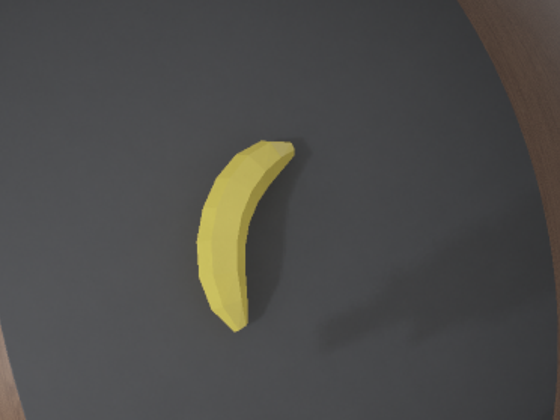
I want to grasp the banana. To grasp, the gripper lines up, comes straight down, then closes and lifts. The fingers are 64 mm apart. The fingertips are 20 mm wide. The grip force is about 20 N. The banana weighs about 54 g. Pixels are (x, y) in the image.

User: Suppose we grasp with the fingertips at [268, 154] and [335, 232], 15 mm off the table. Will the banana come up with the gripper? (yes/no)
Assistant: no
